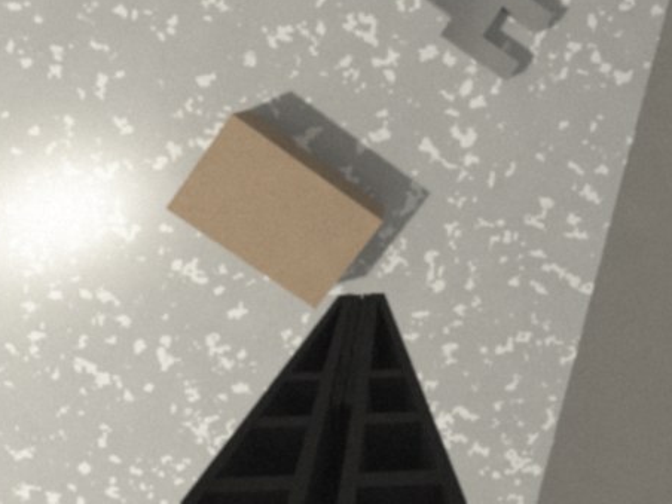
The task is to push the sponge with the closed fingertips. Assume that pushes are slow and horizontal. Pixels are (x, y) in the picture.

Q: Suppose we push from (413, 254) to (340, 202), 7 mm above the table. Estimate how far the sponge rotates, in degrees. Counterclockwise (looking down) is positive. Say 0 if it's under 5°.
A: 16
